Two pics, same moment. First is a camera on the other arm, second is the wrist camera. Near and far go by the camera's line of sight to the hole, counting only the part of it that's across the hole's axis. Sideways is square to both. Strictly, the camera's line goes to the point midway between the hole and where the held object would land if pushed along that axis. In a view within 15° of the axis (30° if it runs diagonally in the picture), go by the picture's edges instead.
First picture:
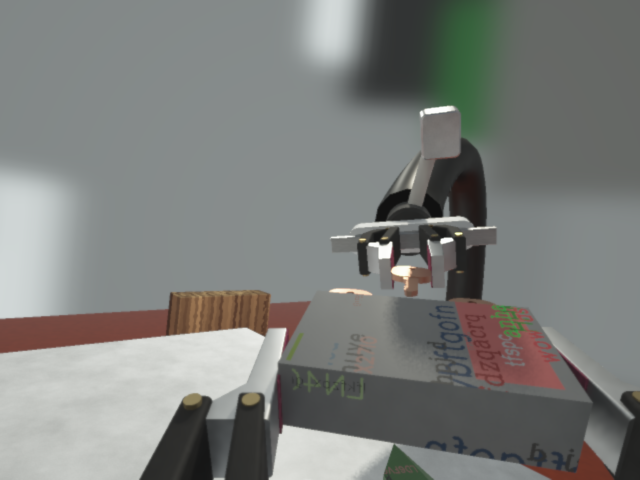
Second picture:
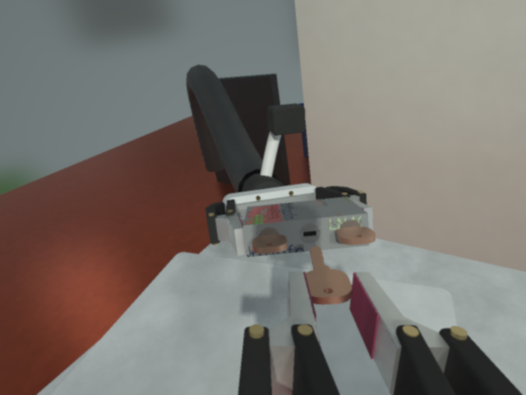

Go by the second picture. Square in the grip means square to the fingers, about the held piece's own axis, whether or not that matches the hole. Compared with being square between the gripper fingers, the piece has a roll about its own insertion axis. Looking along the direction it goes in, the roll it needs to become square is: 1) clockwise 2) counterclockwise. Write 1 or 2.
1

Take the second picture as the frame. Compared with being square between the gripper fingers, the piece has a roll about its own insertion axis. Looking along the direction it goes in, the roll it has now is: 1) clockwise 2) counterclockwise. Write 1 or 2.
2

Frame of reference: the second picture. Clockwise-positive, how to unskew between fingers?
+6.1°

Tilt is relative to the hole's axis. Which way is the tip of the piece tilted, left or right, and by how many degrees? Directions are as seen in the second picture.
Right, 4.7 degrees

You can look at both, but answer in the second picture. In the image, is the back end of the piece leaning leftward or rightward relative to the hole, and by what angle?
Leftward, 4.7°

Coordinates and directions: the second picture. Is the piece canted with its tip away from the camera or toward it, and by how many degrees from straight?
Tip toward the camera, 5.2°
